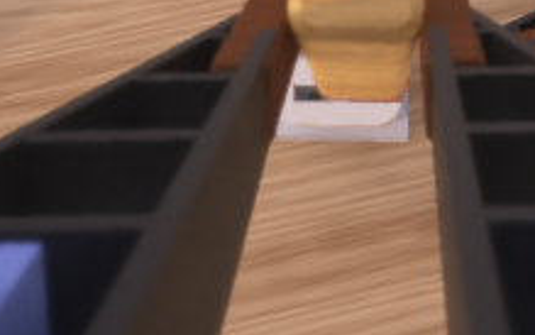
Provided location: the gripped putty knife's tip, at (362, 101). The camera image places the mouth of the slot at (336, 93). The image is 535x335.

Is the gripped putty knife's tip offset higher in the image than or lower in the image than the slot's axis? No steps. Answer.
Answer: lower

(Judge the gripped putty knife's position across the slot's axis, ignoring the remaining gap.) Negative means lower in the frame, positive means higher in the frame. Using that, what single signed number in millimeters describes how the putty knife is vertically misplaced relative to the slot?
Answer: -3.2 mm

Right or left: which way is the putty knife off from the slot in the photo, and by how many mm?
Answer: Right, 8.9 mm

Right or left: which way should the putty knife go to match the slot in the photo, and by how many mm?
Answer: Left, 8.9 mm

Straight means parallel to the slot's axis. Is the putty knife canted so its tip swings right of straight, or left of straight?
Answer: Left

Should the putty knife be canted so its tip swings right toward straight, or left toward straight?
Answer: Right

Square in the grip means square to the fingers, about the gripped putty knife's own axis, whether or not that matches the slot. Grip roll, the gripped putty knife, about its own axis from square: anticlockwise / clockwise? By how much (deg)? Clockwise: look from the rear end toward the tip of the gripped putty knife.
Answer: 2.9 deg clockwise

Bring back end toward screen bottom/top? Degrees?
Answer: Toward screen bottom, 2.8°

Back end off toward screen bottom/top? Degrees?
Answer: Toward screen top, 2.8°

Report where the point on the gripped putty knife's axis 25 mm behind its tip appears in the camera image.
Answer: (362, 91)

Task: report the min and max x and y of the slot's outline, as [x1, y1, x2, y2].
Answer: [295, 85, 378, 102]

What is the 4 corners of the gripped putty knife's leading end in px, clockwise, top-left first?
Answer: (338, 98), (386, 100), (386, 103), (338, 101)

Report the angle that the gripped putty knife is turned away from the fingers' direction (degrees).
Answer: 24.9

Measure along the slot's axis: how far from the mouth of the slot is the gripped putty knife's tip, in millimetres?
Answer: Unclear when looking along the axis: probably 0 to 27 mm. A look from the side would help.

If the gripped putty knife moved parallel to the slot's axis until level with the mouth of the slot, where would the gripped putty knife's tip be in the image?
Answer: (365, 104)

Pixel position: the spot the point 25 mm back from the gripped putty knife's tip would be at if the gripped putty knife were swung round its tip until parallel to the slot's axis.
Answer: (358, 96)

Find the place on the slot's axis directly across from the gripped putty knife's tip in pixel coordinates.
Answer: (331, 89)
